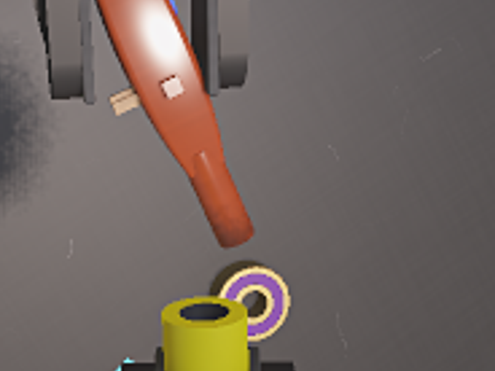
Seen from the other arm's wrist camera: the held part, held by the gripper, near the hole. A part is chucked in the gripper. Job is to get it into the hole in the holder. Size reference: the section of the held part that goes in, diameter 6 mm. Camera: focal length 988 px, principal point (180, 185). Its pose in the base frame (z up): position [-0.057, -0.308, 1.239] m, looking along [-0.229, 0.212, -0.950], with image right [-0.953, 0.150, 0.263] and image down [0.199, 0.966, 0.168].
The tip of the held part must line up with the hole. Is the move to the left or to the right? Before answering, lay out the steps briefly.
Tip at (237, 238), hole at (204, 312)
Gap along the axis ≈ 1.2 mm
Pushed straight in, it lands at (237, 245)
Its miss has a component of 35.0 px to the right
Scale that way ≈ 7.09 px/mm
Offset = 35.0 / 7.09 = 4.9 mm
=> left

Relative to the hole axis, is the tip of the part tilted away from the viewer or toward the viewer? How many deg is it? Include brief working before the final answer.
If it were straight, the part would be seen about 73° from end-on
It's seen about 68° from end-on
Its rear end leans 73 - 68 = 5° toward the viewer, so its tip points away from the viewer
=> 5° away

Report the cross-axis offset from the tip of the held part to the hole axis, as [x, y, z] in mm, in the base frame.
[12.8, 0.2, 24.5]

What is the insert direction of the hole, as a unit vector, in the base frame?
[0.10, 0.99, -0.06]

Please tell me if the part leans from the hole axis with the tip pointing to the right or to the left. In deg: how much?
21° right

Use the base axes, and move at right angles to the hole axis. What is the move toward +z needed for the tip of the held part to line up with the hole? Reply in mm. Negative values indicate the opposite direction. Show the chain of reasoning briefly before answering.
Move to the right ≈ -4.9 mm, along [-0.95, 0.11, 0.30]
Move away from the viewer ≈ -27.2 mm, along [-0.30, -0.03, -0.95]
z: -4.9 × 0.3 + -27.2 × -0.95 = 24.4 mm
=> 24.4

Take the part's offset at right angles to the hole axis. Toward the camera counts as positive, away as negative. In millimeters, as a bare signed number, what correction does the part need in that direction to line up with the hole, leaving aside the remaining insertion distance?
27.2

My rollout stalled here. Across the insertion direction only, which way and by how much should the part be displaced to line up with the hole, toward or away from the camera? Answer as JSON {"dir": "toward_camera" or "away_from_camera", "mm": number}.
{"dir": "toward_camera", "mm": 27.2}

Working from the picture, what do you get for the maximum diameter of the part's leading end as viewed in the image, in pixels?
39

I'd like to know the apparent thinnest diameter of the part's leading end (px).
15

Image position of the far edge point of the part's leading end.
(236, 231)

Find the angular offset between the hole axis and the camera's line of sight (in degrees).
69

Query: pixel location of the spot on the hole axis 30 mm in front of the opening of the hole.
(195, 78)

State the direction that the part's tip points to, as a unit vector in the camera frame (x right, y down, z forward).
[0.40, 0.86, 0.31]

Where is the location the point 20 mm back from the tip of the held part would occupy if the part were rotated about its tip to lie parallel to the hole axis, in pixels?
(233, 110)
